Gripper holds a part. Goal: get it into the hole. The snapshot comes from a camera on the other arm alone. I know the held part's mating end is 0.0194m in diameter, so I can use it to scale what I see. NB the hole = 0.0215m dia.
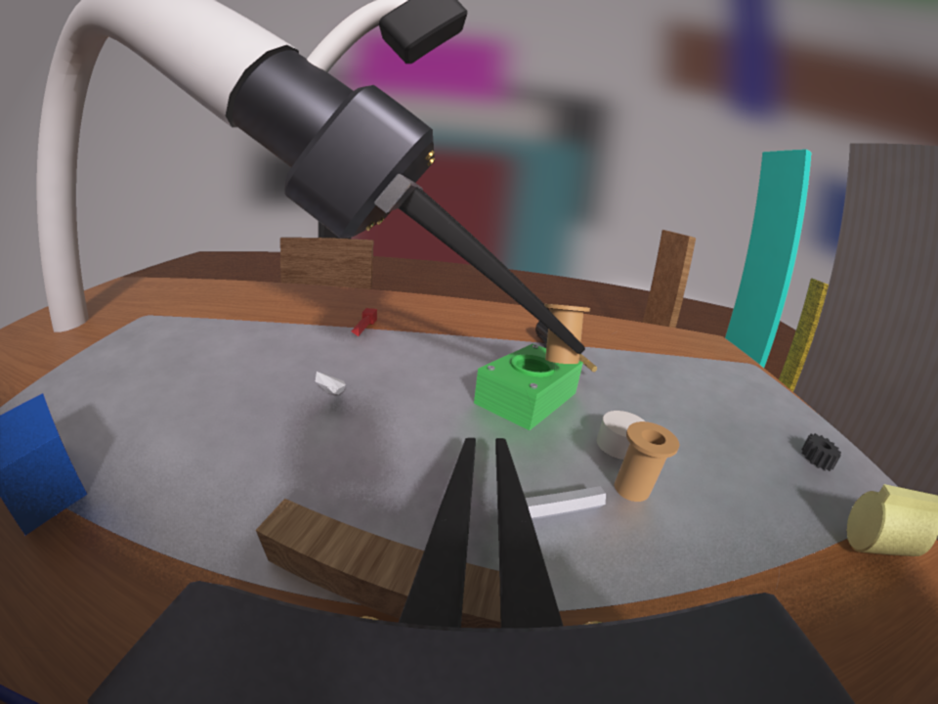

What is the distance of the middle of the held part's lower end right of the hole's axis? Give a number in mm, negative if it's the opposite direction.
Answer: 16.4
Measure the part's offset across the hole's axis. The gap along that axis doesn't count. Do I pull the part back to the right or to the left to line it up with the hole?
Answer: left
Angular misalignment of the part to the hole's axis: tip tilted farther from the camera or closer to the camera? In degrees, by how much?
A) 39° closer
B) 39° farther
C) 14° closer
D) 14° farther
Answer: C
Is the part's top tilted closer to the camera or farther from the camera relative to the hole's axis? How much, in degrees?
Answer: Farther, 14°
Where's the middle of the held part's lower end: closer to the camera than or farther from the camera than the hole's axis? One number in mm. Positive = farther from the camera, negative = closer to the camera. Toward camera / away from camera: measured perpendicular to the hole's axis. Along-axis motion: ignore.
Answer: -12.8
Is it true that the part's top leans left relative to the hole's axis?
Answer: Yes
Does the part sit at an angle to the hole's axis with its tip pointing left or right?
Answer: Right
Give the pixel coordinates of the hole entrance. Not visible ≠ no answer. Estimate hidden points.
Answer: (533, 363)
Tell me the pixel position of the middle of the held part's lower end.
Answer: (562, 360)
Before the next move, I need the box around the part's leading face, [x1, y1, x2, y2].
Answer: [545, 357, 578, 363]
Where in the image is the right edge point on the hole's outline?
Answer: (550, 366)
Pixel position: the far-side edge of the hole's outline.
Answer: (535, 356)
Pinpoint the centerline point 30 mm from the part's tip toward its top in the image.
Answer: (566, 308)
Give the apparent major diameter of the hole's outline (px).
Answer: 34 px
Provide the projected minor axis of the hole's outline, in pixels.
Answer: 14 px
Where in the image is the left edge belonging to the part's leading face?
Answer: (545, 359)
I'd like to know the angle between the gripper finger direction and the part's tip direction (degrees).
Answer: 55°
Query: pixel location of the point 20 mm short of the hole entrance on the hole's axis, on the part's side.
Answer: (538, 332)
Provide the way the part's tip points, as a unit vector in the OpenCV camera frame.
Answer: [-0.07, 0.98, 0.16]
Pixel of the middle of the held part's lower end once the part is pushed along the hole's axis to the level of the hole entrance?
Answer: (558, 376)
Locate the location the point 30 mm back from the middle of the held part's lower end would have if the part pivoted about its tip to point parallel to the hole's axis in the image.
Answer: (571, 311)
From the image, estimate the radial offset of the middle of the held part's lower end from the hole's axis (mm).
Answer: 20.8 mm
